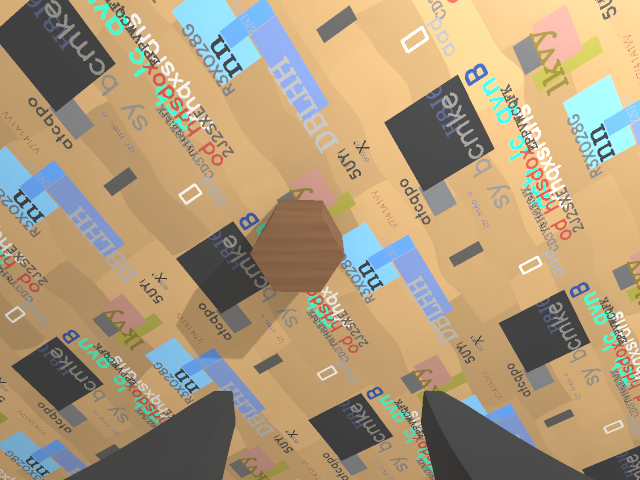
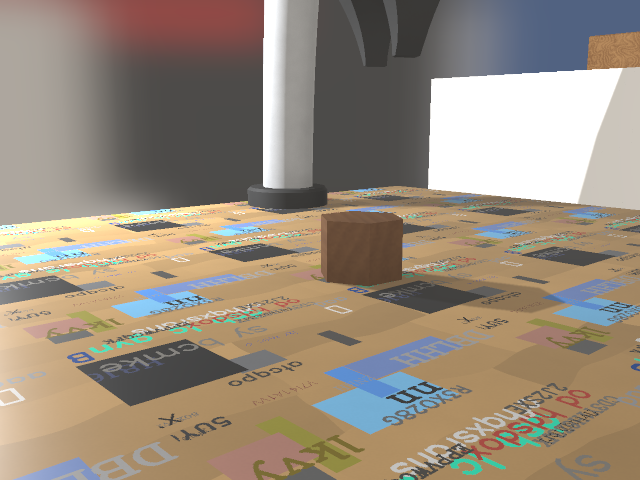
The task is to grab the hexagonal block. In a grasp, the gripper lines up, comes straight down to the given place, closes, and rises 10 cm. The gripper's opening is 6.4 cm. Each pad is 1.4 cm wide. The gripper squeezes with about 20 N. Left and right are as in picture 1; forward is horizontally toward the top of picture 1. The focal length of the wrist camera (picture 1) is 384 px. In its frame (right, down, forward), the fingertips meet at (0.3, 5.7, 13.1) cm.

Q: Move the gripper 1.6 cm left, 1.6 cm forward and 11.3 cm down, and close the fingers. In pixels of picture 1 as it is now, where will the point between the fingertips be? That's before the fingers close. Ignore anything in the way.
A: (301, 248)

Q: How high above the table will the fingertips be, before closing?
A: 1.5 cm

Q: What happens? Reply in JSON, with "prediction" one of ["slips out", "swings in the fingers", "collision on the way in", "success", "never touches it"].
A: {"prediction": "success"}

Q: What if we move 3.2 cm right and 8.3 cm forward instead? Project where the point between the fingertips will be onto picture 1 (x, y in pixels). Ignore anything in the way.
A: (450, 158)

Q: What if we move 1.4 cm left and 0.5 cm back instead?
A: (288, 418)

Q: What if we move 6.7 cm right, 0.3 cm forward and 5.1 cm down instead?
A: (472, 321)

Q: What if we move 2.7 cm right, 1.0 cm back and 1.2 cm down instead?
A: (398, 404)

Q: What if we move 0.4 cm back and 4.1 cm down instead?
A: (328, 345)

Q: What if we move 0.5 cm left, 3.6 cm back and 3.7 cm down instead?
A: (315, 411)

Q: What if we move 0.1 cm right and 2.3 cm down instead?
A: (328, 364)
